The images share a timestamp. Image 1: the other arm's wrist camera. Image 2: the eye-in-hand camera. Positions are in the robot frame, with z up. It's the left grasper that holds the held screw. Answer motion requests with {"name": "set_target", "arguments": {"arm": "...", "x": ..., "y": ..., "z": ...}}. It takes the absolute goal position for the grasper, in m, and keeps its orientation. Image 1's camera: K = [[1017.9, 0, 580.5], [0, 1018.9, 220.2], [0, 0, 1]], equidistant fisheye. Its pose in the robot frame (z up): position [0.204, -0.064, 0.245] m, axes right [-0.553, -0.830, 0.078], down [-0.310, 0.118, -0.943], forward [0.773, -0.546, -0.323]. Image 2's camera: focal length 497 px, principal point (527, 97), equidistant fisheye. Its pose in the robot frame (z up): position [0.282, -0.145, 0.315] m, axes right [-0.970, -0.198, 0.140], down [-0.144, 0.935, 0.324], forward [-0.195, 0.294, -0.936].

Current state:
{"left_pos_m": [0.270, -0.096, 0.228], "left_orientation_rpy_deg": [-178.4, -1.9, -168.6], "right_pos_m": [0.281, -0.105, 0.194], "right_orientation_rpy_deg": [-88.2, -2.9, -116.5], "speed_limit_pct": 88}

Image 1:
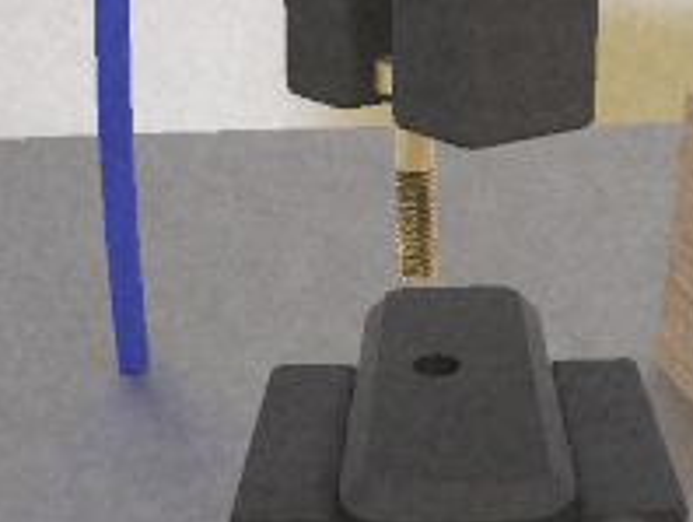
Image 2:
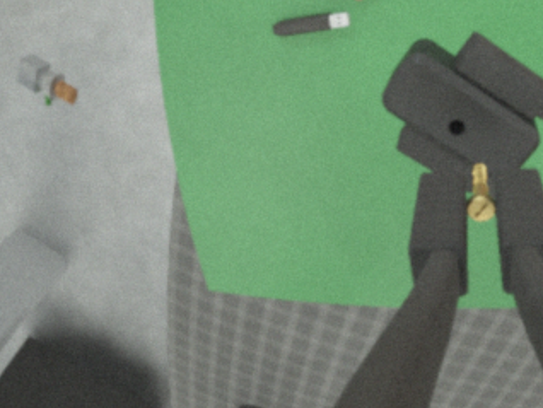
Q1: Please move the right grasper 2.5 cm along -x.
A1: {"name": "set_target", "arguments": {"arm": "right", "x": 0.256, "y": -0.105, "z": 0.194}}
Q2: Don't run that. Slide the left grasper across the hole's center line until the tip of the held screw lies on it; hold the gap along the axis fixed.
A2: {"name": "set_target", "arguments": {"arm": "left", "x": 0.276, "y": -0.100, "z": 0.228}}
